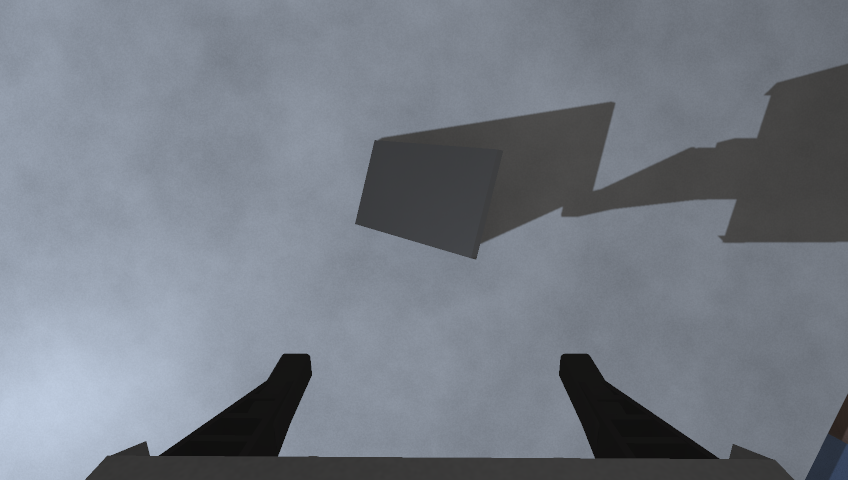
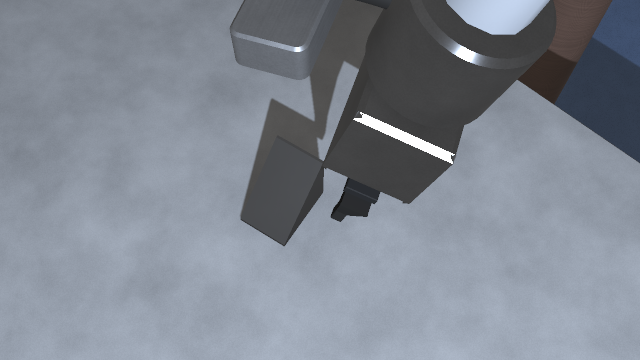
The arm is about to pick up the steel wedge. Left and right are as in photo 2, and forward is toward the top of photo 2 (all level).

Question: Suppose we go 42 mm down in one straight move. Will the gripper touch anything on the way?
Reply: No
